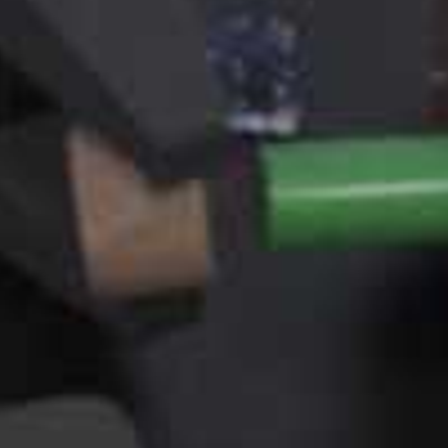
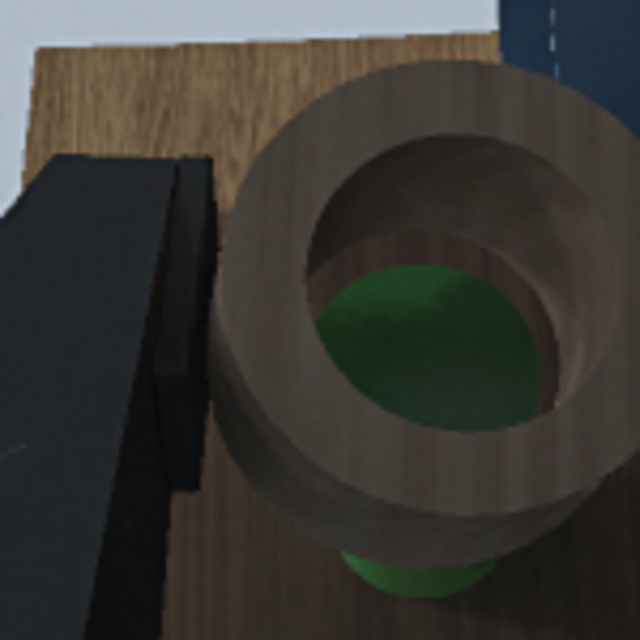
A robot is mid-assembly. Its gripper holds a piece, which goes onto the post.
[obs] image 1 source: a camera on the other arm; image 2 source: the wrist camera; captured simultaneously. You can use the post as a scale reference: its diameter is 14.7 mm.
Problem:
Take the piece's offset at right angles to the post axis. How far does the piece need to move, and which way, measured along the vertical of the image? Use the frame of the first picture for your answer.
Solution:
0.9 mm toward the bottom
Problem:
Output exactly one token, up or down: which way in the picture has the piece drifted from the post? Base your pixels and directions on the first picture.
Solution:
up
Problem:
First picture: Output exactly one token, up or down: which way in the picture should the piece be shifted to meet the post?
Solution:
down
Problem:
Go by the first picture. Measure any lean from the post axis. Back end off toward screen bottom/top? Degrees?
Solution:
Toward screen bottom, 5.5°
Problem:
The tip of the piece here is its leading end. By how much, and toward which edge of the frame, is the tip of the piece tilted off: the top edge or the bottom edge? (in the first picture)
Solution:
5.5° toward the top edge
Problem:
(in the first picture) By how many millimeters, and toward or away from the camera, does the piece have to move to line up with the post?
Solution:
0.9 mm toward the camera.
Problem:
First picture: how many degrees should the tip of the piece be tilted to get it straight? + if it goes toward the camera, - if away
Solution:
-5.8°
